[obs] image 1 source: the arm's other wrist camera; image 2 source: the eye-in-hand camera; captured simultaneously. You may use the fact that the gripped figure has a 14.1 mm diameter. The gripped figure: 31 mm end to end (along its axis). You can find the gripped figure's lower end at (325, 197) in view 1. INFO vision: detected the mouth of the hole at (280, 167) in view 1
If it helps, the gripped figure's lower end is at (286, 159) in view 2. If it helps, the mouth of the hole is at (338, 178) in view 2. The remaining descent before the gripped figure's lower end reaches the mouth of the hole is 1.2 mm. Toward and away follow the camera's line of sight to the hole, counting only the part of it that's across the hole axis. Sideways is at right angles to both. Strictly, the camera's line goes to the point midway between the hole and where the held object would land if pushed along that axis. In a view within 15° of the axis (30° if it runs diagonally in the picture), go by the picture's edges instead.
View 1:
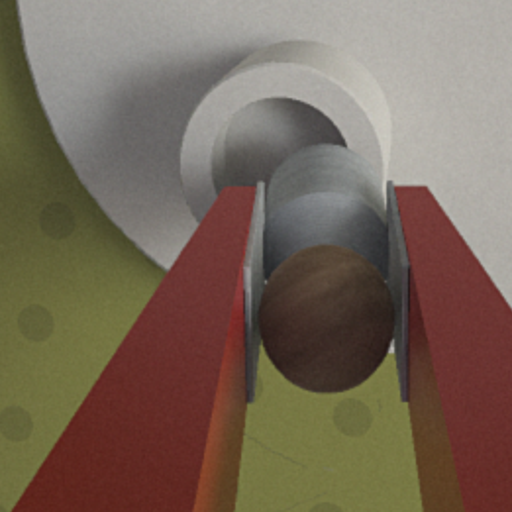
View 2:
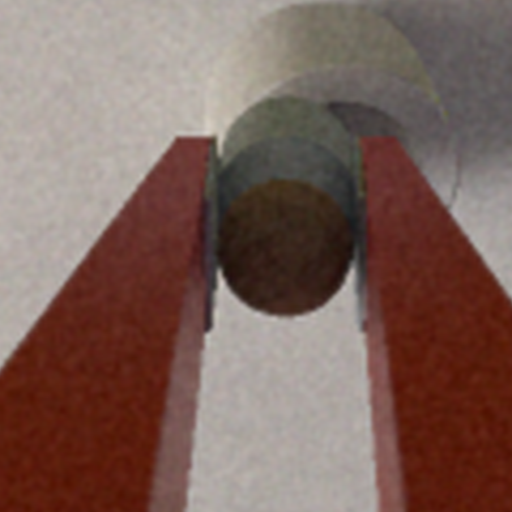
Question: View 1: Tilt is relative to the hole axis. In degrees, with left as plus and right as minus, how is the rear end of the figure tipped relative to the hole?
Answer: -9°

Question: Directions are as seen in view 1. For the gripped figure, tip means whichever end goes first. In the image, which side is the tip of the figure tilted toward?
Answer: Left

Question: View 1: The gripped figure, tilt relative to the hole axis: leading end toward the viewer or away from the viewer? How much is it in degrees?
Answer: Toward, 3 degrees

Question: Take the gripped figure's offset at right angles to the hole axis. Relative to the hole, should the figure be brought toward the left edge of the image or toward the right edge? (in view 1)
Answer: It should be brought toward the left edge.

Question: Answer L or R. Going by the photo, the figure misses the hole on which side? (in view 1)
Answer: R

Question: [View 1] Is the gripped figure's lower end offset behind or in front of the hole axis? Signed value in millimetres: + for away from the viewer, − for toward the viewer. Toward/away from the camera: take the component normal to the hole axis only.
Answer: +0.6
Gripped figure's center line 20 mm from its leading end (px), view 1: (326, 290)
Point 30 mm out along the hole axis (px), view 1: (223, 272)
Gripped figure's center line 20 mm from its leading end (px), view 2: (285, 230)
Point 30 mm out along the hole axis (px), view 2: (383, 325)
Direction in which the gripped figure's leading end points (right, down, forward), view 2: [0.00, -0.25, 0.97]
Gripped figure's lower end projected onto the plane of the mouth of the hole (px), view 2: (285, 154)
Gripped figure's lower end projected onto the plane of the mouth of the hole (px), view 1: (326, 194)

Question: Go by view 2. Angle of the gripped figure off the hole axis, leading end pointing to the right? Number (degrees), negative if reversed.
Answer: +5

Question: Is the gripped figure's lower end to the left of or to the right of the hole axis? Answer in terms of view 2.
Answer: Left

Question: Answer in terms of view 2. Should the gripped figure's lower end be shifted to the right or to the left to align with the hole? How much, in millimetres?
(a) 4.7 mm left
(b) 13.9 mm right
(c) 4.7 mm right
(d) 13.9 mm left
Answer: c
